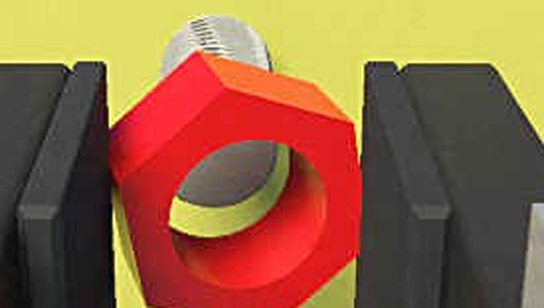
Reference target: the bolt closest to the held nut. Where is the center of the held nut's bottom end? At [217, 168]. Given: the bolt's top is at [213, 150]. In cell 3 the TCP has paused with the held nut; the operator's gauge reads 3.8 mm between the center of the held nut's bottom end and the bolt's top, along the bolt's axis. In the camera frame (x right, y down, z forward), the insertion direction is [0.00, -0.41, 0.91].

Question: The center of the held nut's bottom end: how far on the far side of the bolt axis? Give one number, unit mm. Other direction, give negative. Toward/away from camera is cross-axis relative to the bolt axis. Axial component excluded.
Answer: 0
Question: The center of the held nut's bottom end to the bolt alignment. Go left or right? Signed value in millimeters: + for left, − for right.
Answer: 0
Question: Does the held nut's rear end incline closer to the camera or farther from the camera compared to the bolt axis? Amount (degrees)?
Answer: 1 deg farther
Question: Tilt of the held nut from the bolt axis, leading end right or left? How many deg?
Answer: 15 deg left
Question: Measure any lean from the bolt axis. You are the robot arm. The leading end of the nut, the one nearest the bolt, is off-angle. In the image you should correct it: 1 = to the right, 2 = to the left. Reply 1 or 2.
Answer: 1
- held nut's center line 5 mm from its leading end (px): [235, 195]
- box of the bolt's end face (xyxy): [149, 88, 277, 209]
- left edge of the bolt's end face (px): [149, 147]
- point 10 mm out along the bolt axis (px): [211, 201]
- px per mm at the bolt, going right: 13.4
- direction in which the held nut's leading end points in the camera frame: [-0.26, -0.42, 0.87]
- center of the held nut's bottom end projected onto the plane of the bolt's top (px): [217, 150]
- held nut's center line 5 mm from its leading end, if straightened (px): [216, 194]
